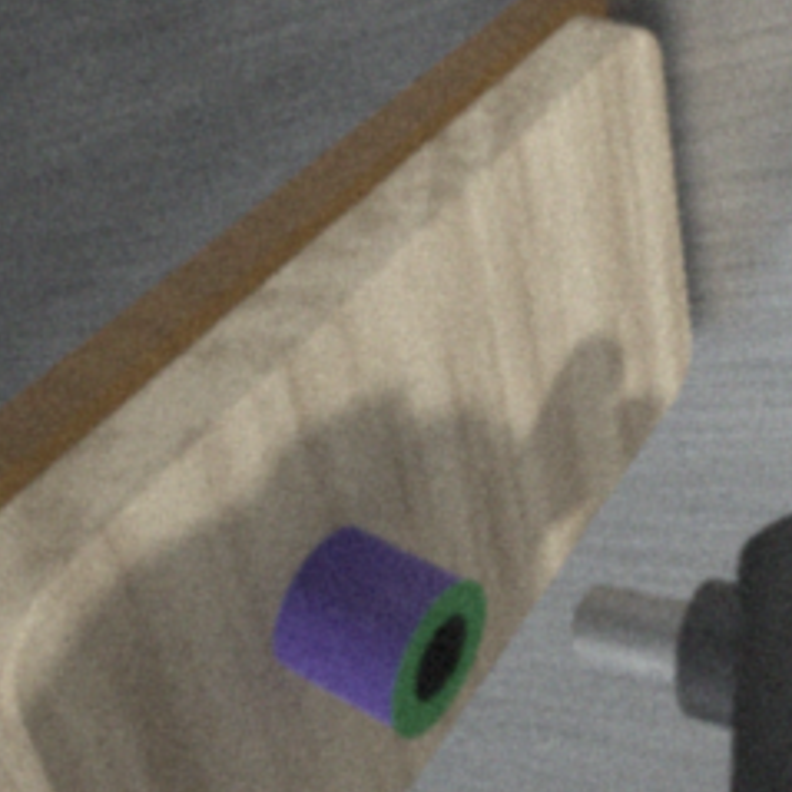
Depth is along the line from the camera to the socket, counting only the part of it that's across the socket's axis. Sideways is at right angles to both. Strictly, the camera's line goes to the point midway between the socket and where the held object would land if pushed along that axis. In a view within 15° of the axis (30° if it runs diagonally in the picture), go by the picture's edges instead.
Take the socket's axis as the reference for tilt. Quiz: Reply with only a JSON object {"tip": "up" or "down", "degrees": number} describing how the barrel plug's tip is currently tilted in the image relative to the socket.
{"tip": "down", "degrees": 9}
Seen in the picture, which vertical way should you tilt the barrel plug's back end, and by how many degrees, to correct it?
Down, 9°
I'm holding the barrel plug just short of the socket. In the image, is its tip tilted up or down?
Down
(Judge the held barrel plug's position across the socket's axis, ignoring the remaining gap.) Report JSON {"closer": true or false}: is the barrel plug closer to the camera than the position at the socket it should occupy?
{"closer": false}
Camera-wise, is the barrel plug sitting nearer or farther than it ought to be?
farther
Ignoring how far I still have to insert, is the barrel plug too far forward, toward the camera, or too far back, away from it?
It's too far back.
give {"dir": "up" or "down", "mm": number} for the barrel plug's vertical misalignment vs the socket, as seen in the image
{"dir": "up", "mm": 6}
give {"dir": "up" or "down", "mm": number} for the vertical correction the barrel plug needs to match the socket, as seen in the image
{"dir": "down", "mm": 6}
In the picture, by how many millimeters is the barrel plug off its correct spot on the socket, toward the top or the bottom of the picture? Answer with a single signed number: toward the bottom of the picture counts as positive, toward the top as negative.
-6 mm
